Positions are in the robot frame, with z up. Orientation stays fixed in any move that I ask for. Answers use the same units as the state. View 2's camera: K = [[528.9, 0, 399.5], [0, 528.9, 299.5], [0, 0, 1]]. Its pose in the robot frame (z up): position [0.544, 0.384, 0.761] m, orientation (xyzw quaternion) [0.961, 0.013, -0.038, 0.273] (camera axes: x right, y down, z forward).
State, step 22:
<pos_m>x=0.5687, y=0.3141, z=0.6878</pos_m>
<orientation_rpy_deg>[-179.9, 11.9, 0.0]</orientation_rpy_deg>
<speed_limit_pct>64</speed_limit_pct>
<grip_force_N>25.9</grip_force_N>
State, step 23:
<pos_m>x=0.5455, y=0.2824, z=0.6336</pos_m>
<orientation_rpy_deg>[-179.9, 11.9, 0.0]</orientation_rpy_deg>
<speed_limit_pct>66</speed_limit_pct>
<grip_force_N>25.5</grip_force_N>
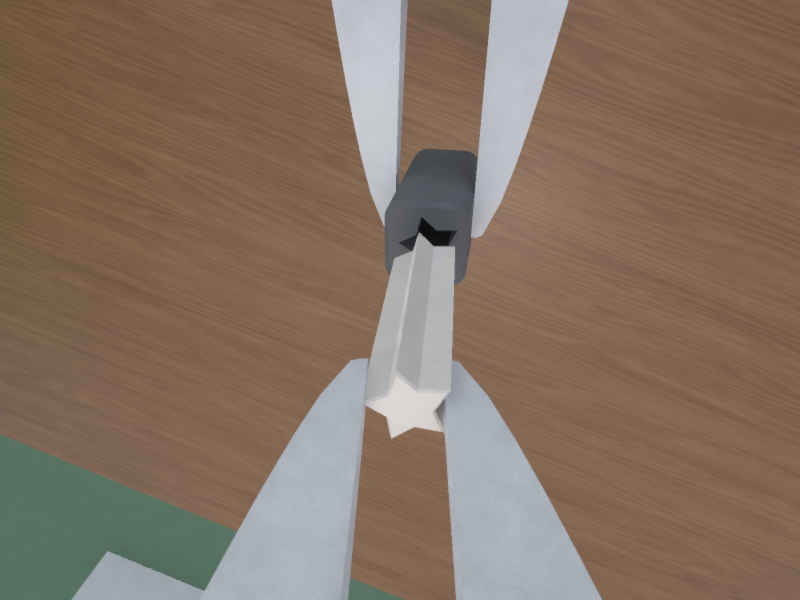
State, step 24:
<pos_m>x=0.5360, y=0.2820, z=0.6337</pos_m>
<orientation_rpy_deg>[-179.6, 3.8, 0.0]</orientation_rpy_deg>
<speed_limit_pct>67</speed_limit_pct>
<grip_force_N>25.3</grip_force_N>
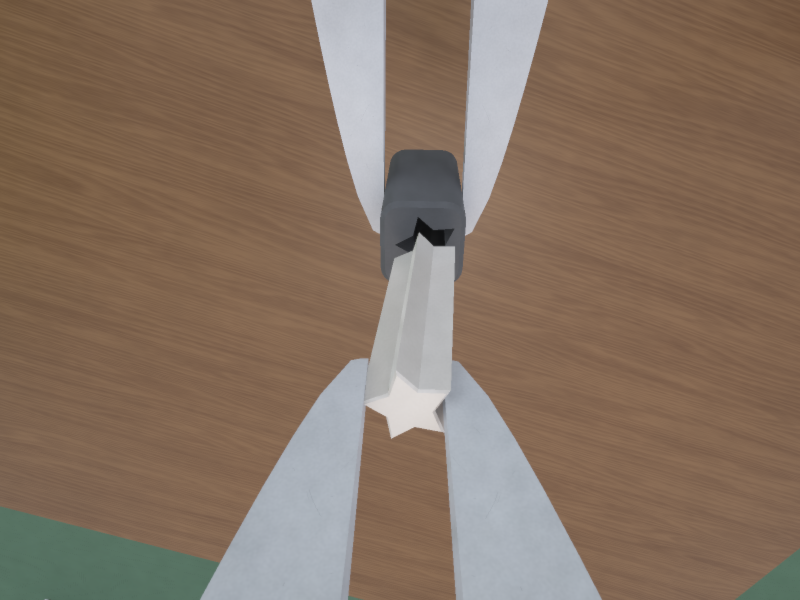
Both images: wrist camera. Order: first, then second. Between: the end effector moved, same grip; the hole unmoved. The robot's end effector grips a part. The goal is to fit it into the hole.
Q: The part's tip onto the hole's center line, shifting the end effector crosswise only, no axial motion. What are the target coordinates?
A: x=0.5361, y=0.2845, z=0.6337
